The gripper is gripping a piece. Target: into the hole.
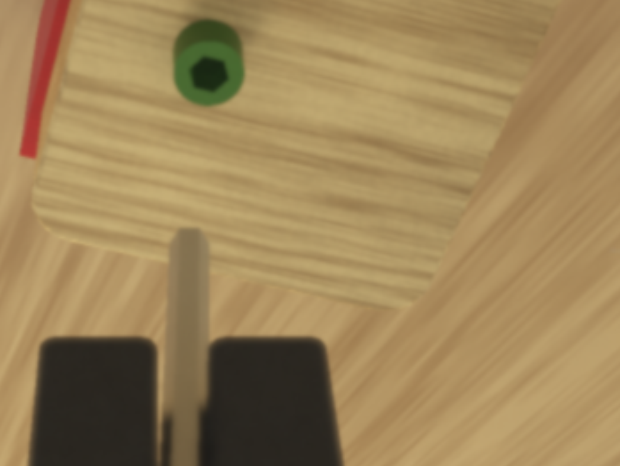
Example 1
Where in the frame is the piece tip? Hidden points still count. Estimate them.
(189, 242)
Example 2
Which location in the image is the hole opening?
(208, 74)
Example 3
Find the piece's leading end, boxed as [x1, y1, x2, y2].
[170, 226, 208, 257]
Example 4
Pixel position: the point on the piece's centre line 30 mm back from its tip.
(185, 437)
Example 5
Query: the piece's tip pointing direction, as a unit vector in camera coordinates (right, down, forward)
[0.03, -0.51, 0.86]
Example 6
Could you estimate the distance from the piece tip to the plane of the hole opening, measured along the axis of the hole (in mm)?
31.6 mm
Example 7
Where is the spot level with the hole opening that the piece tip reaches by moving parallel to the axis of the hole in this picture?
(185, 71)
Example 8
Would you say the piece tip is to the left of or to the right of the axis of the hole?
left
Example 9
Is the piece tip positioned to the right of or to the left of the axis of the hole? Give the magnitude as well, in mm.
left, 2.3 mm
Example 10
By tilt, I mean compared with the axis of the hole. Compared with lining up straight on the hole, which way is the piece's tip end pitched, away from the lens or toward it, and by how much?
Away from the lens, 6.5°
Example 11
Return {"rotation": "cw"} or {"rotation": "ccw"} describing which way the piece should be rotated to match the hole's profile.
{"rotation": "cw"}
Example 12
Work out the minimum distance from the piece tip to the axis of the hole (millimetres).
2.4 mm
